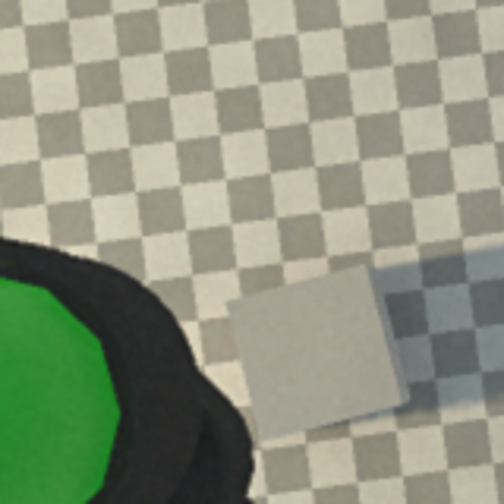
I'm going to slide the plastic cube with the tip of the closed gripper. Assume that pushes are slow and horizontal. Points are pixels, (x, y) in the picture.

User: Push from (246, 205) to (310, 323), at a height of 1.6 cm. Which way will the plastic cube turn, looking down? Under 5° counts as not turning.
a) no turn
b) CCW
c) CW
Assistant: a
